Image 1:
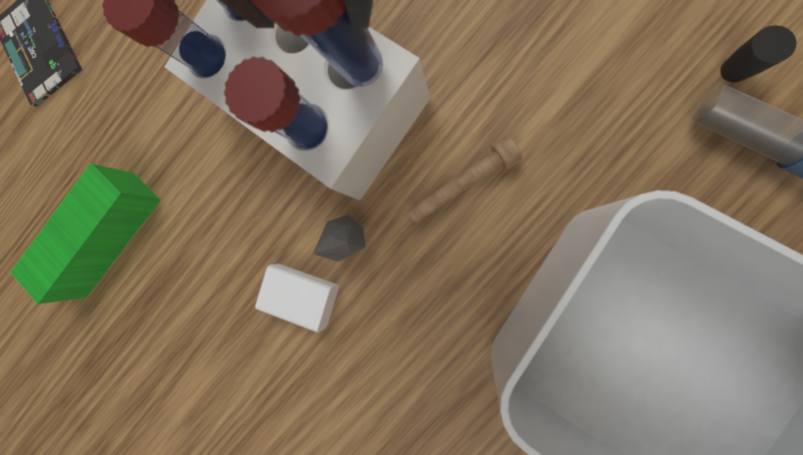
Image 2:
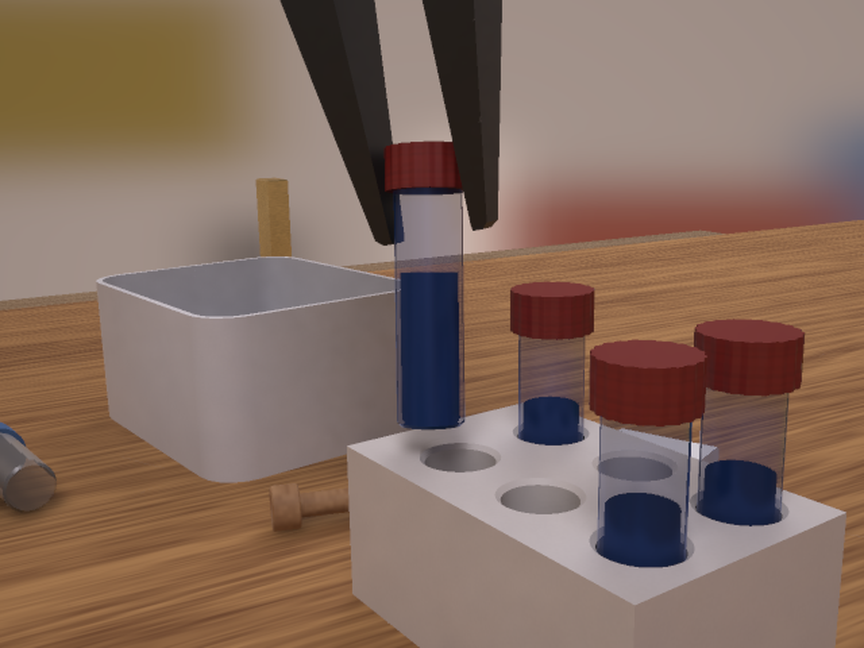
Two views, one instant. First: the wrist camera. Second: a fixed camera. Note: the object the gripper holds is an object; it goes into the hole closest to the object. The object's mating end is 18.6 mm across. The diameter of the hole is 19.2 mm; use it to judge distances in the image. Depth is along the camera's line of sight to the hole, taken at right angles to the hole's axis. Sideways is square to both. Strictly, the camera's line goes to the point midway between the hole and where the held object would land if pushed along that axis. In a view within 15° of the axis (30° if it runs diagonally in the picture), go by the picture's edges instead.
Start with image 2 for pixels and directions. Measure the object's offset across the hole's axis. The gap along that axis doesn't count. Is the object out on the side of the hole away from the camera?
Yes

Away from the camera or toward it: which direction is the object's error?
Away from the camera.

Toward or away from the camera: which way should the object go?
Toward the camera

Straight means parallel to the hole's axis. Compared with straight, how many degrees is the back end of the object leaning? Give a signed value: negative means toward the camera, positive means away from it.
+10°

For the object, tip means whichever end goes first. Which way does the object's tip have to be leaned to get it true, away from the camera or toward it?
Away

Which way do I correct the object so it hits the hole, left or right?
right

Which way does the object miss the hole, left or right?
left
